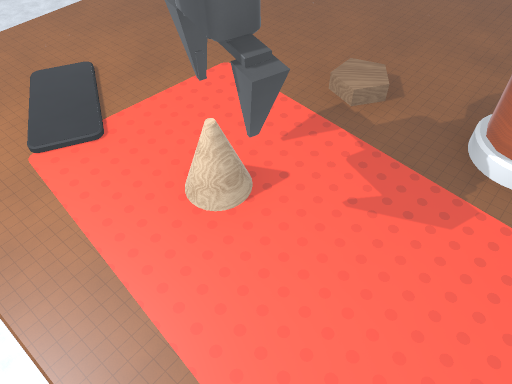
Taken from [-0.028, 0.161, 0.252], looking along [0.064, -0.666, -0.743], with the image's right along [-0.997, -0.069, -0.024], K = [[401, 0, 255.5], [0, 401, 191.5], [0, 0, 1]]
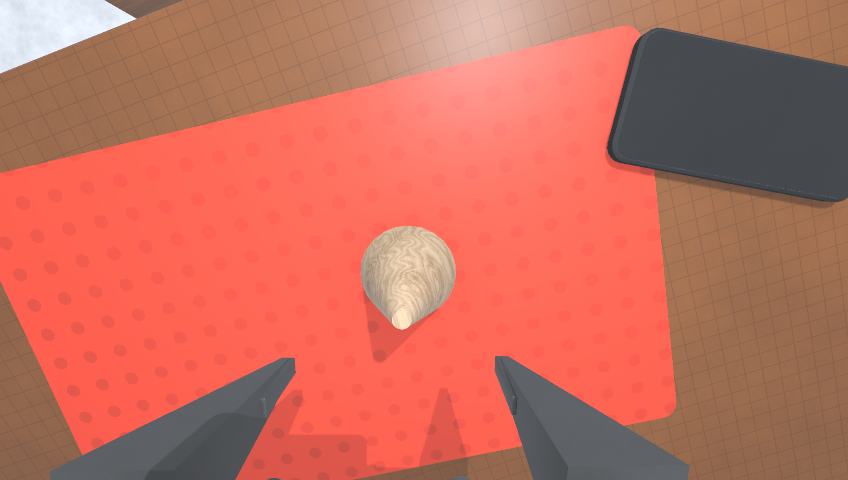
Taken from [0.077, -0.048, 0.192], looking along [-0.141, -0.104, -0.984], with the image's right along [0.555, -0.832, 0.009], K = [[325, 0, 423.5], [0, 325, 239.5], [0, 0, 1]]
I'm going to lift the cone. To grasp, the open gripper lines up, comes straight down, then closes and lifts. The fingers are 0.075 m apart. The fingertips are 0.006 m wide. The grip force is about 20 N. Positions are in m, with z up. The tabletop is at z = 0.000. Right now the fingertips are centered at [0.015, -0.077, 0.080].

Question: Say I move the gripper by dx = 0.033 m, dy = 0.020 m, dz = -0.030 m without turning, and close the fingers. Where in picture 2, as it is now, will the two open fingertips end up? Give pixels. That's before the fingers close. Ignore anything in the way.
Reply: [319, 248] and [486, 247]

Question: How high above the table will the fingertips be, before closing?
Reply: 0.050 m

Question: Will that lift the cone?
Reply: No

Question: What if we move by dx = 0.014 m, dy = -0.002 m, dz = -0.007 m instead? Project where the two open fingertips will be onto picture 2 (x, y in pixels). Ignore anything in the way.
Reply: [325, 330] and [516, 329]

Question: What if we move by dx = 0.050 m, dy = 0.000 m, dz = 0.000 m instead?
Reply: [366, 256] and [577, 255]

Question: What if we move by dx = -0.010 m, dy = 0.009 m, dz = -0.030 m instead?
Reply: [291, 336] and [452, 335]

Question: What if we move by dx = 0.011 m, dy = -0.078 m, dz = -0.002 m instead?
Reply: [479, 438] and [664, 436]
